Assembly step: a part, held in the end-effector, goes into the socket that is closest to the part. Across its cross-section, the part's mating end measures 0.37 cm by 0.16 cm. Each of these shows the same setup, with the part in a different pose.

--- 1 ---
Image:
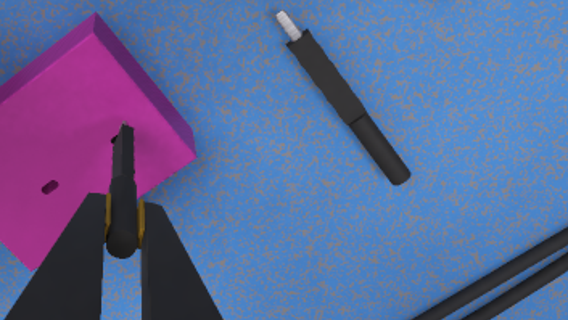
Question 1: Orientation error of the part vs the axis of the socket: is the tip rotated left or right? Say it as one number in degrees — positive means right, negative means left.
0
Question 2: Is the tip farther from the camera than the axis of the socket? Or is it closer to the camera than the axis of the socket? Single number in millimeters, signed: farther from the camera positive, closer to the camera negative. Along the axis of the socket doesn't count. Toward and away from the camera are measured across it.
-4.8
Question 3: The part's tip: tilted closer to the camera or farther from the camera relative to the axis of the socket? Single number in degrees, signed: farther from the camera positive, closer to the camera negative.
2
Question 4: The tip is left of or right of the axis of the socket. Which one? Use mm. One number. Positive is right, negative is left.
1.8
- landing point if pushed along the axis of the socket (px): [123, 124]

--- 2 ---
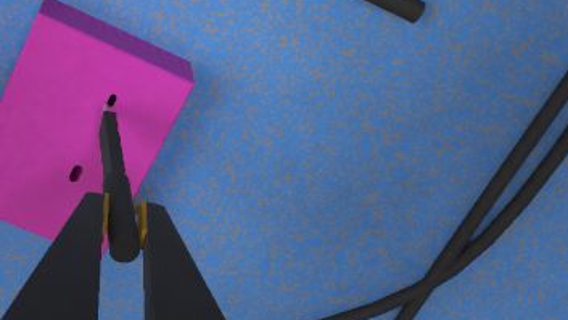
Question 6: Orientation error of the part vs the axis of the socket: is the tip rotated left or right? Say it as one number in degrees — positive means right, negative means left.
-5
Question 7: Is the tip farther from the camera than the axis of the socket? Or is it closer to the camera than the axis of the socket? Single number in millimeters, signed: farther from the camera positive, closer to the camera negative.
1.2
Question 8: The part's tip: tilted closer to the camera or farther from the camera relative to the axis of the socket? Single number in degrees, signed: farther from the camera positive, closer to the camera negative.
-5
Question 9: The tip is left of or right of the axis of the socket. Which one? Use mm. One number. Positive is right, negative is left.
-1.8
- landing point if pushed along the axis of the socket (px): [105, 104]

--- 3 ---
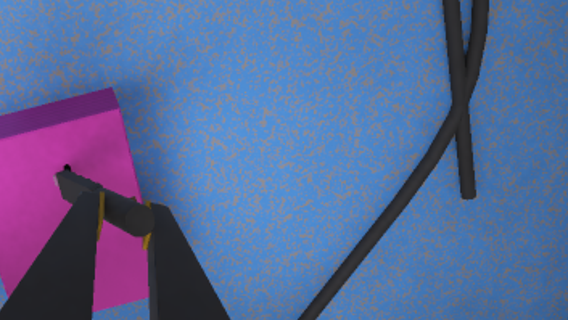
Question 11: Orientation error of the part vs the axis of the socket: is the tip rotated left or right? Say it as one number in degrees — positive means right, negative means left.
-14
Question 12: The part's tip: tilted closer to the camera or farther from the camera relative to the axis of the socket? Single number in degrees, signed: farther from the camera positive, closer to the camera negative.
14
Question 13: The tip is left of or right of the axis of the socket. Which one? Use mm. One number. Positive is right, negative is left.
-3.9
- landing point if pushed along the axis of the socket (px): [54, 171]

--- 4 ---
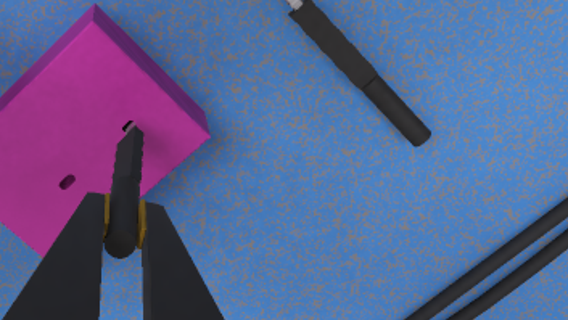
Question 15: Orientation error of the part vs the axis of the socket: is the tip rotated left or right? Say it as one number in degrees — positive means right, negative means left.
2
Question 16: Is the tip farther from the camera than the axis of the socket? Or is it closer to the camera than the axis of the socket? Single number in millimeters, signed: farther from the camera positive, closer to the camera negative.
-0.8
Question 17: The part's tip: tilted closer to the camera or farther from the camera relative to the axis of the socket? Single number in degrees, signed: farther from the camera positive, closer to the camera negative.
0
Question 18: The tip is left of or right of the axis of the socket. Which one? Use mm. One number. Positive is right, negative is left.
1.0
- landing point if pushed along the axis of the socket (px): [131, 123]
